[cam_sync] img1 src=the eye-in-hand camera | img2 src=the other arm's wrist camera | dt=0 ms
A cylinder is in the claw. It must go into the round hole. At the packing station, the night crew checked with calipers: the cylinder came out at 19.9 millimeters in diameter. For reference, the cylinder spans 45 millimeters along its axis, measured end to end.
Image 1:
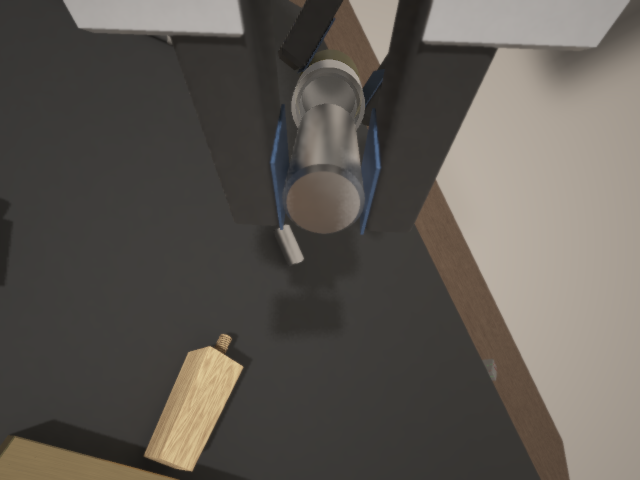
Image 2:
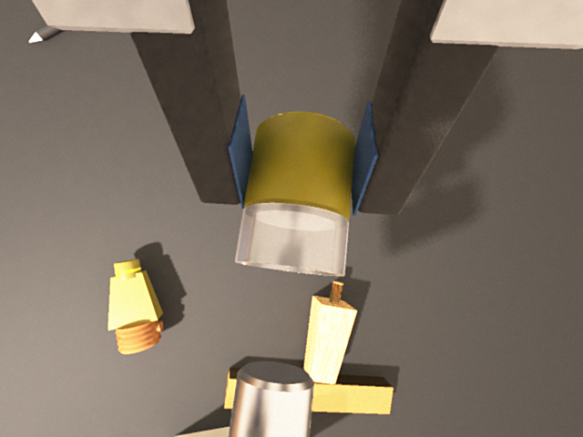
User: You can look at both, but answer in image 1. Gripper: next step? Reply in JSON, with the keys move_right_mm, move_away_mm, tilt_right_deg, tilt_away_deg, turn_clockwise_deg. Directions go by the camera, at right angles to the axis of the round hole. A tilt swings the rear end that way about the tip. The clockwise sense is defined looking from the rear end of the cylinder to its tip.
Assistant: {"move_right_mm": -0.1, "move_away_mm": 0.1, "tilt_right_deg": 0, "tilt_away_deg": 0, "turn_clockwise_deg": 0}
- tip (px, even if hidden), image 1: [326, 132]
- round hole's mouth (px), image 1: [327, 108]
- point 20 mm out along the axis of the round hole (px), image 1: [326, 126]
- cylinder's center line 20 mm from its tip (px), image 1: [325, 158]
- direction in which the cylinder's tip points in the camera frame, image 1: [0.05, -0.65, 0.75]
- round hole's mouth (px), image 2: [289, 269]
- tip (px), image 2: [276, 371]
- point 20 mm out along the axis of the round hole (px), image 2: [279, 345]
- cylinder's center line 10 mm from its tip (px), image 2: [271, 414]
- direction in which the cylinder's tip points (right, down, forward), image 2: [0.12, -0.97, 0.20]
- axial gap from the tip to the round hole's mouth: 26.4 mm
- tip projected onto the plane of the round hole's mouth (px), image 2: [289, 269]
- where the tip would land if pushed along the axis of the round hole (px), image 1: [328, 108]
